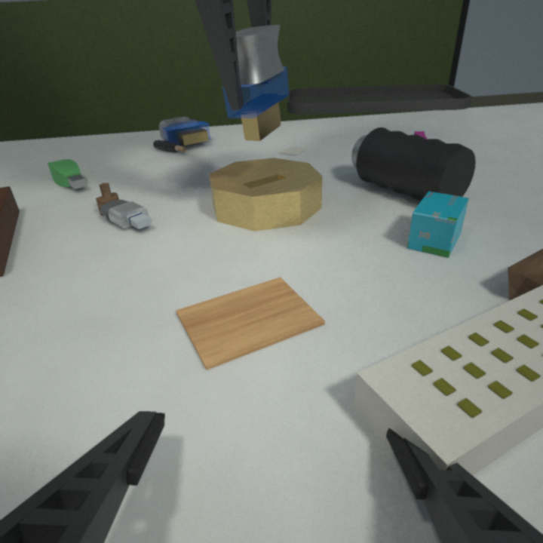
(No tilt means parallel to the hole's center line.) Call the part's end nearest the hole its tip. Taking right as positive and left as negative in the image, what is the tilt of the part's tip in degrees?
4.6°
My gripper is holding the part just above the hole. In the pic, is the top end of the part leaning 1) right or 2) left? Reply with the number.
2
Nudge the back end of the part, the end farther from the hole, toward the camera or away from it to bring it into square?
Away from it
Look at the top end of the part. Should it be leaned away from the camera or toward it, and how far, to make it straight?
Away from the camera, 3.7 degrees
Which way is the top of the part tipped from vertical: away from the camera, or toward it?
toward
